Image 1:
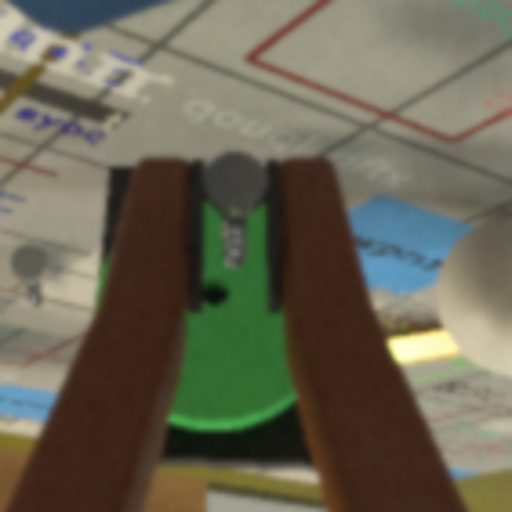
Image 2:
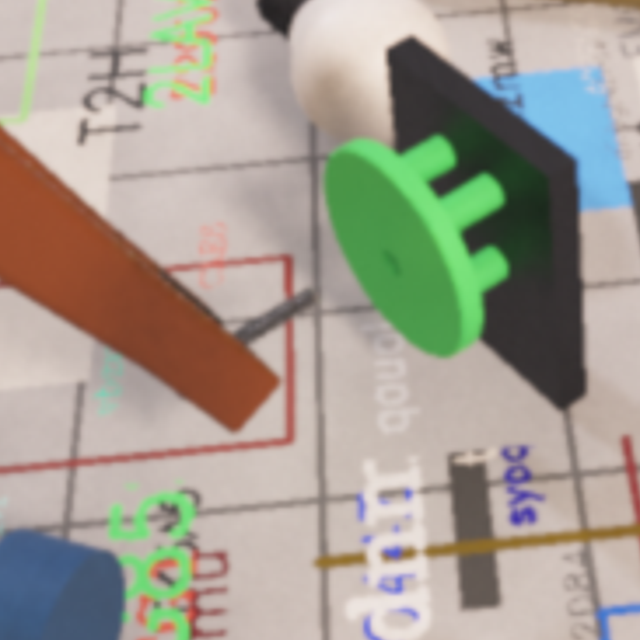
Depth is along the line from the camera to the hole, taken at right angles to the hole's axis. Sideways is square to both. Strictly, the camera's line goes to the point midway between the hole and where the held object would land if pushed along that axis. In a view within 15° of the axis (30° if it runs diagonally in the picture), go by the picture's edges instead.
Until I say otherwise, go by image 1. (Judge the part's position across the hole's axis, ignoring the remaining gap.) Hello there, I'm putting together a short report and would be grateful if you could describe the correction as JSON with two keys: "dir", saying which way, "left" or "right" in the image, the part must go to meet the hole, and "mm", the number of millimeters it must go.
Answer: {"dir": "left", "mm": 2.7}
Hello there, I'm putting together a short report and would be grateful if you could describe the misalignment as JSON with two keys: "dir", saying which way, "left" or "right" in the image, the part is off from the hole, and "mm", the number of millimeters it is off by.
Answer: {"dir": "right", "mm": 2.7}
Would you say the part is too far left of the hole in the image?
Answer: No
